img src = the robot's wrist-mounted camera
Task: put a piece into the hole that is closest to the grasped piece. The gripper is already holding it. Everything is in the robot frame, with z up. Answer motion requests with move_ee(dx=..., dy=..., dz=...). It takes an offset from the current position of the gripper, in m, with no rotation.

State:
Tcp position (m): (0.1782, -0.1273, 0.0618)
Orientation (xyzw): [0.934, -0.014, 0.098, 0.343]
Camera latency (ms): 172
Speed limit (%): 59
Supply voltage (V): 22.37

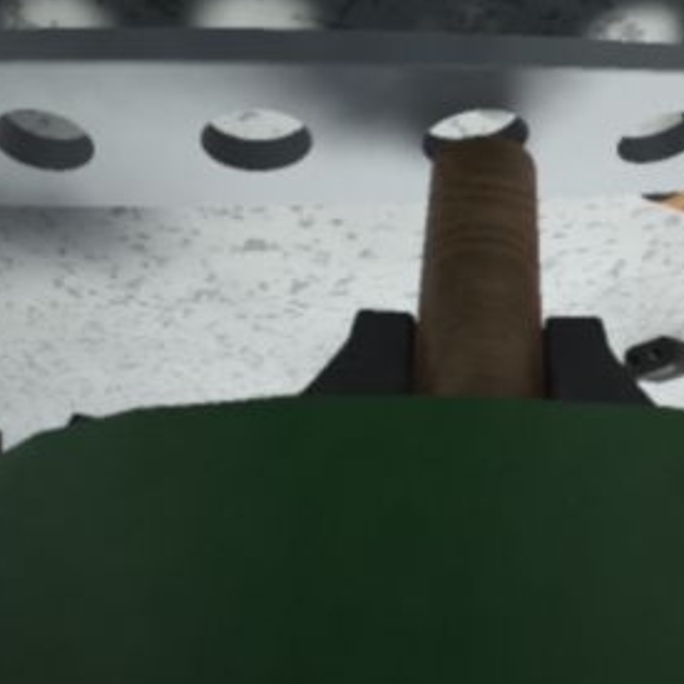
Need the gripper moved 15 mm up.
move_ee(dx=0.0000, dy=0.0000, dz=0.0150)
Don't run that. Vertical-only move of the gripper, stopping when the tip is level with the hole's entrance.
move_ee(dx=0.0000, dy=0.0000, dz=-0.0036)
